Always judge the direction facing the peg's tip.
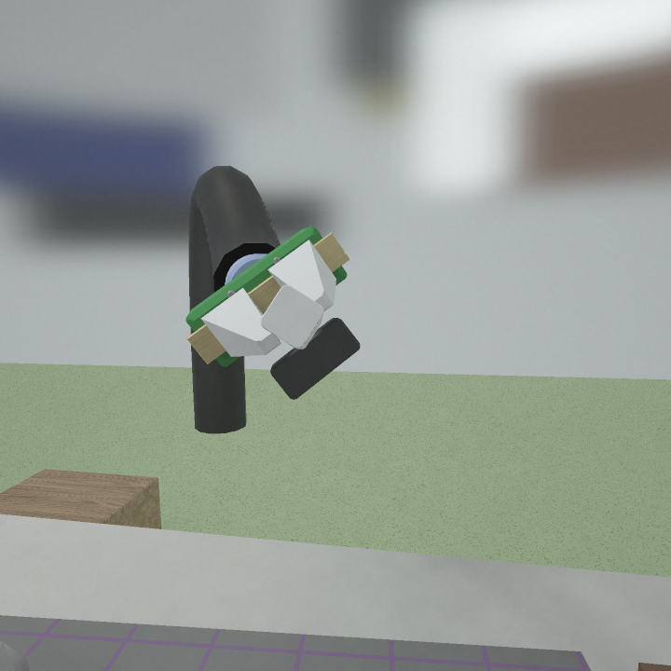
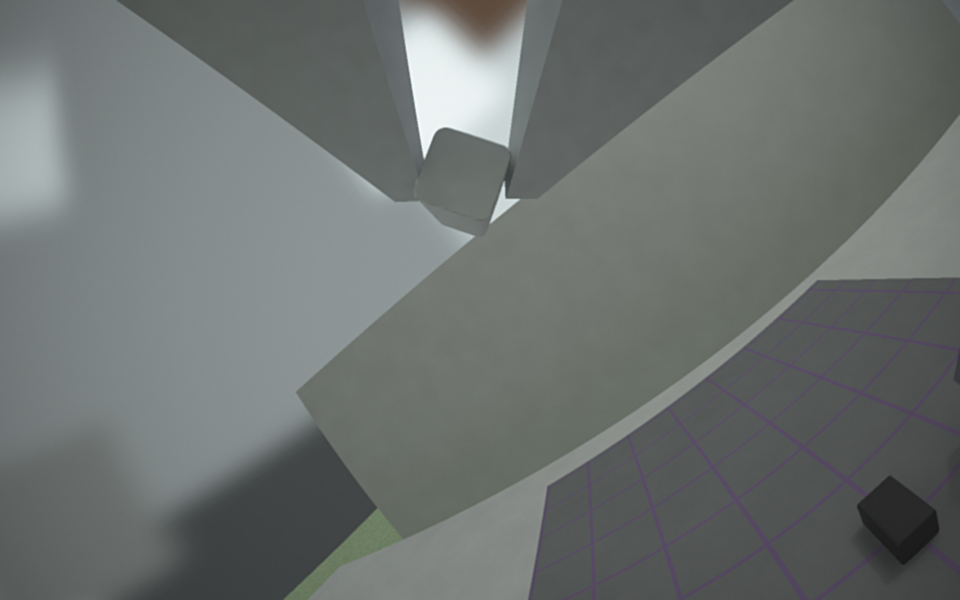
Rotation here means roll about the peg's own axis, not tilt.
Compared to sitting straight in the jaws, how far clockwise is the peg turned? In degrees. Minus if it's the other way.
-21
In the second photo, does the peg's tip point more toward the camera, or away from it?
away
